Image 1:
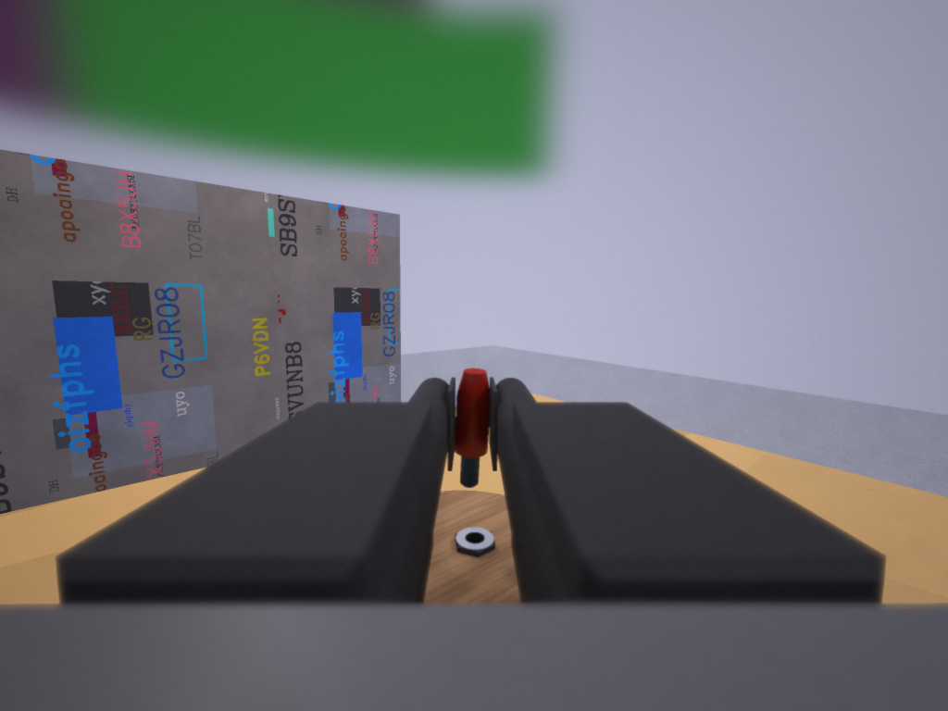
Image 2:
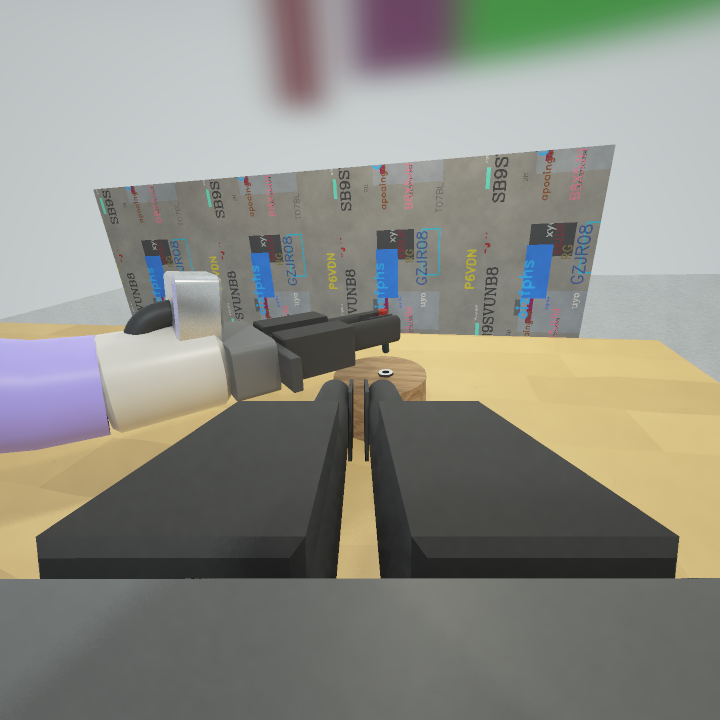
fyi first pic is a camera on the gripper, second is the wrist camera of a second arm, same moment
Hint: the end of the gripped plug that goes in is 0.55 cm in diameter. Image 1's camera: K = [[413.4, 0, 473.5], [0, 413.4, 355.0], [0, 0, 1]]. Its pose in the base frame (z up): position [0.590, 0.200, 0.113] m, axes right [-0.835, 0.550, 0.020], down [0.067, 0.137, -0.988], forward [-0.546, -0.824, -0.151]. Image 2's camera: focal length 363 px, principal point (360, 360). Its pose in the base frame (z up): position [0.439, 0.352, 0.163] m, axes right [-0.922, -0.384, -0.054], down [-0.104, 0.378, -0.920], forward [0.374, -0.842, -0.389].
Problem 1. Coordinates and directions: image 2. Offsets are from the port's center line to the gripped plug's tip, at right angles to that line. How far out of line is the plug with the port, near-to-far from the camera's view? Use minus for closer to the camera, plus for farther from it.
+3 mm
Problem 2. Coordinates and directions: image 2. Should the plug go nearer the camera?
Yes
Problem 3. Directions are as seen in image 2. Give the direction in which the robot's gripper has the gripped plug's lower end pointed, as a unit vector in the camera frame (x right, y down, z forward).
[0.10, 0.89, 0.45]
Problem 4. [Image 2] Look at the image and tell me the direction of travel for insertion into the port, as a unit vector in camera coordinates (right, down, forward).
[0.05, 0.92, 0.39]
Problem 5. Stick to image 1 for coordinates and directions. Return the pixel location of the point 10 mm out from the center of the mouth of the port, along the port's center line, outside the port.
(475, 506)
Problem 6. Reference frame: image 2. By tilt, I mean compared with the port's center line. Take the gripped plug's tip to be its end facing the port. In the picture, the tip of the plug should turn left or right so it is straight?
left
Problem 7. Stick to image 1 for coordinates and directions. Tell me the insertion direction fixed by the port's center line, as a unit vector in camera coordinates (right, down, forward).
[-0.02, 0.99, 0.15]
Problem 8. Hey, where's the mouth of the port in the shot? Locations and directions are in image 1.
(474, 537)
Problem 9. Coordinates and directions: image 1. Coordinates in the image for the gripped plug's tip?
(469, 484)
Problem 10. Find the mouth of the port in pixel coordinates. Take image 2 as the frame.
(385, 372)
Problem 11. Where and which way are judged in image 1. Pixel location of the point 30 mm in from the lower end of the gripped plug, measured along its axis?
(474, 387)
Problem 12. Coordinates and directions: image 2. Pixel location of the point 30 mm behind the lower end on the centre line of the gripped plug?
(383, 315)
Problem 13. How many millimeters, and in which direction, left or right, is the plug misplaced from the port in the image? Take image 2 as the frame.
1 mm, right
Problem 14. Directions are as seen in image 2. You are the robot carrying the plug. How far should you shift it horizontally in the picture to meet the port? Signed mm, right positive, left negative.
-1 mm
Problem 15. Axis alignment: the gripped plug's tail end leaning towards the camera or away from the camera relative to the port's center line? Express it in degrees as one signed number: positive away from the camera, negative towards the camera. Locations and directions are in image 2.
-4
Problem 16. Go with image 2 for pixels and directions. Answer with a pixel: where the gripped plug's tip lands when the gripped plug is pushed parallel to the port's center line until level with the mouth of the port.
(386, 370)
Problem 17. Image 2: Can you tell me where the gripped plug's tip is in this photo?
(385, 352)
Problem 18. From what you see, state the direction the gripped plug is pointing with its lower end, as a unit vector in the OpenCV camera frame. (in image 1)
[-0.05, 0.97, 0.22]
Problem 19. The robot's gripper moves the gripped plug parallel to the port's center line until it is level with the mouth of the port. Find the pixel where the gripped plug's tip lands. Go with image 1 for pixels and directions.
(468, 533)
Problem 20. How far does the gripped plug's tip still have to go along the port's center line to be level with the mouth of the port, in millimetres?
16 mm
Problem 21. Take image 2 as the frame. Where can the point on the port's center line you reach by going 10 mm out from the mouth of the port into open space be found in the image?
(385, 360)
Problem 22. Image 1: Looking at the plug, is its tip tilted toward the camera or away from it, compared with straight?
away
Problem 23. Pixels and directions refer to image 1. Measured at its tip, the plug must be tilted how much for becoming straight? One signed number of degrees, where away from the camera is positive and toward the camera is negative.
-4°
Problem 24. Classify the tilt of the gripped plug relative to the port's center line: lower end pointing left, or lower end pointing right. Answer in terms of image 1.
Left
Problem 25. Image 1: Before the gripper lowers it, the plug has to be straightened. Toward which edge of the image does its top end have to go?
Left
